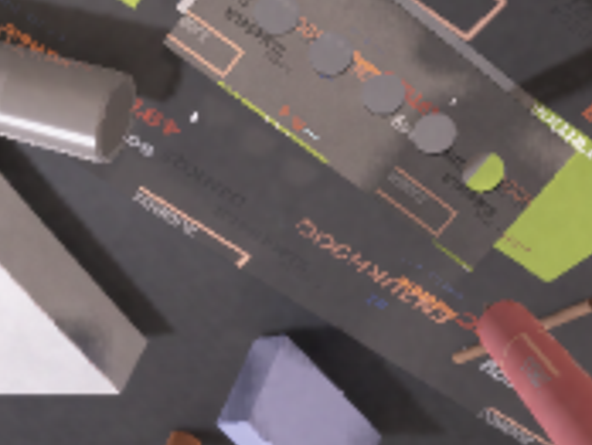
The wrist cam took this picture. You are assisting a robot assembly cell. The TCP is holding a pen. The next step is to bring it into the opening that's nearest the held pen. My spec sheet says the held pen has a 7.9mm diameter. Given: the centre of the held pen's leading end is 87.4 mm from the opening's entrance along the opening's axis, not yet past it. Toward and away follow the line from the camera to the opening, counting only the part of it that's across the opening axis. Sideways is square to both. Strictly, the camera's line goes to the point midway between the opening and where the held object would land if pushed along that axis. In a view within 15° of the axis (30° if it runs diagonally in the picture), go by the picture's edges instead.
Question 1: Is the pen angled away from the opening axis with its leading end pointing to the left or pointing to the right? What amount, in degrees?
left, 6 degrees

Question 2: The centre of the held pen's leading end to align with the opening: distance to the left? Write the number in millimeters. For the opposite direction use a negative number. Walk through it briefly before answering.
Leading end at [487, 306], opening at [434, 134]
Gap along the axis ≈ 87.4 mm
Pushed straight in, it lands at [414, 134]
Its miss has a component of 18.5 px to the left
Scale that way ≈ 4.49 px/mm
Offset = 18.5 / 4.49 = 4.1 mm
Answer: -4.1

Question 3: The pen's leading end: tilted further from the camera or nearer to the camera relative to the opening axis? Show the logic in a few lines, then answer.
If it were straight, the pen would be seen about 28° from end-on
It's seen about 21° from end-on
Its back end leans 28 - 21 = 7° nearer to the camera, so its leading end points further from the camera
Answer: further
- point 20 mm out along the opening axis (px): [448, 163]
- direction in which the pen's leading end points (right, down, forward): [-0.03, -0.20, 0.98]
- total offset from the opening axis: 4.6 mm
